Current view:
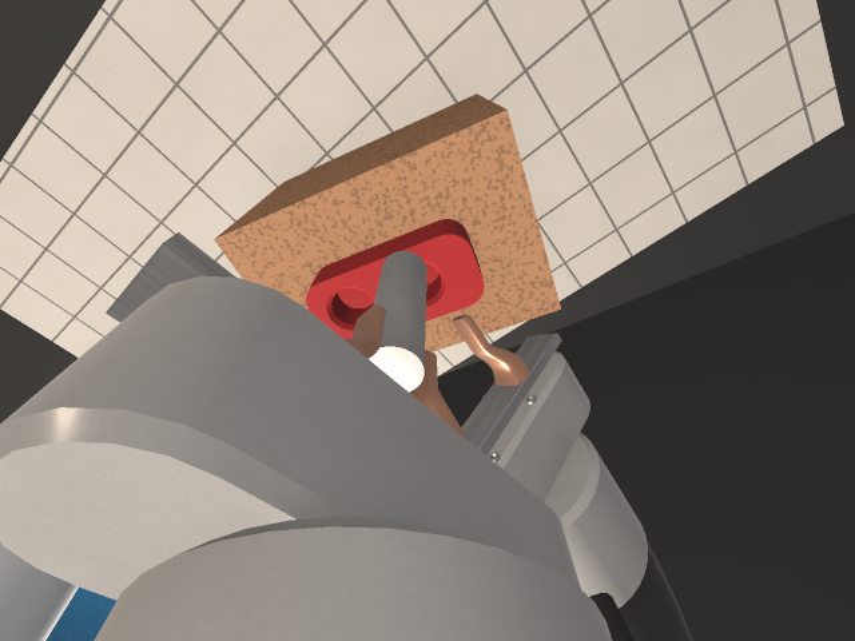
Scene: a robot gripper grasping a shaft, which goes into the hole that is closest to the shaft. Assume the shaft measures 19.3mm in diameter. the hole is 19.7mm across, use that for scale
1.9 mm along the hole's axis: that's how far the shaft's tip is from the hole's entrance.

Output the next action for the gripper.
Swing the shaft's back end 2 degrees closer to the camera, pivoting on its leading end. Shift the shaft 6.8 mm right and 6.8 mm farther from the camera. Then slide it straight in.
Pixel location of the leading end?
(404, 271)
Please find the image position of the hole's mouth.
(419, 284)
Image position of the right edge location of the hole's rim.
(441, 285)
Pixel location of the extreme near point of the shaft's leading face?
(405, 250)
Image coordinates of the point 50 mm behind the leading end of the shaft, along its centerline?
(395, 342)
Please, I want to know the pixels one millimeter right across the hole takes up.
2.3
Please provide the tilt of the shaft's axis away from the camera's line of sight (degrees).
28 degrees
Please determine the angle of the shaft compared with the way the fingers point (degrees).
3 degrees
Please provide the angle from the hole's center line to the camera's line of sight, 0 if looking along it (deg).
27 degrees
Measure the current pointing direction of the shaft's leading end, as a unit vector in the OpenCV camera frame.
[0.01, -0.57, 0.82]
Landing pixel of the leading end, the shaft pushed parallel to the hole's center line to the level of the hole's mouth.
(404, 269)
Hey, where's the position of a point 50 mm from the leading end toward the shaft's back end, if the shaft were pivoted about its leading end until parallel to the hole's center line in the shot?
(398, 337)
